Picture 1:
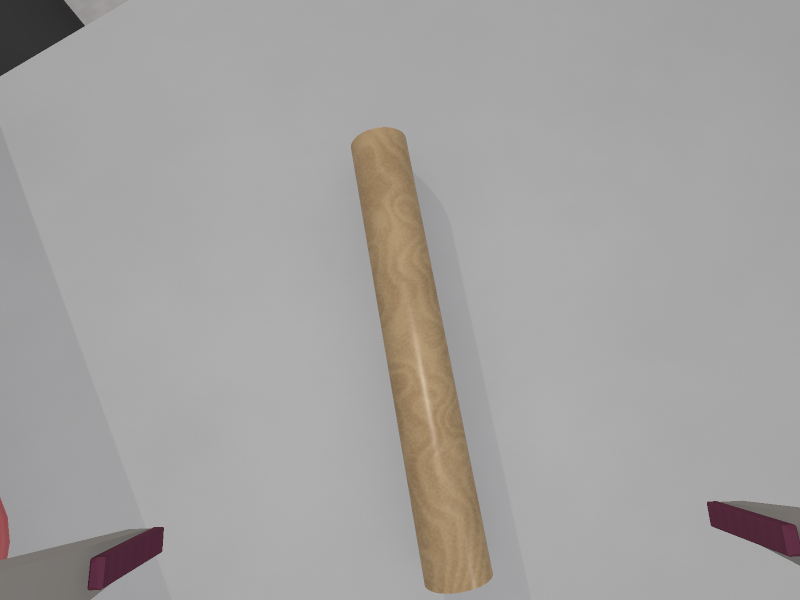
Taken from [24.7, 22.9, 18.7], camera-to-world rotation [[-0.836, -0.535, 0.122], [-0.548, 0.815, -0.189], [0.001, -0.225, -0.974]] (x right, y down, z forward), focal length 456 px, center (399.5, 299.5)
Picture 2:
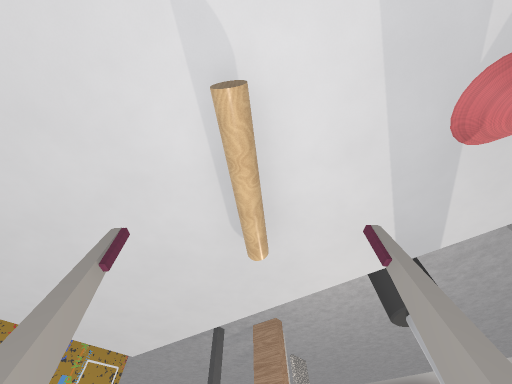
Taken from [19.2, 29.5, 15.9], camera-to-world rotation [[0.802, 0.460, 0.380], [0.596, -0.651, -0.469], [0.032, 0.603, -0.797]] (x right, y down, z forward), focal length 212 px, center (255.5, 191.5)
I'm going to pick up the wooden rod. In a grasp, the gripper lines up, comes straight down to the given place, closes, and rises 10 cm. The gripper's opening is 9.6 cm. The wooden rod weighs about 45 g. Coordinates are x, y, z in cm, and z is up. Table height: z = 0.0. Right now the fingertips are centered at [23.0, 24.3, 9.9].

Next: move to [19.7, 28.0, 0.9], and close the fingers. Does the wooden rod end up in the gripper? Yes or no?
No

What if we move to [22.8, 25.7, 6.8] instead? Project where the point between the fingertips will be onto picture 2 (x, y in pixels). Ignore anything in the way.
[263, 164]

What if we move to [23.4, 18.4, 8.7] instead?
[197, 273]

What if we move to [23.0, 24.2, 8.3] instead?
[247, 205]

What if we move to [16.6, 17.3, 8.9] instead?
[58, 244]

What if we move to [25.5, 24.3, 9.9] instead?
[294, 251]

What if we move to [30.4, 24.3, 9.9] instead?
[360, 282]

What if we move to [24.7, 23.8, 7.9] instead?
[269, 218]

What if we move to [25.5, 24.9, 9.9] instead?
[303, 243]
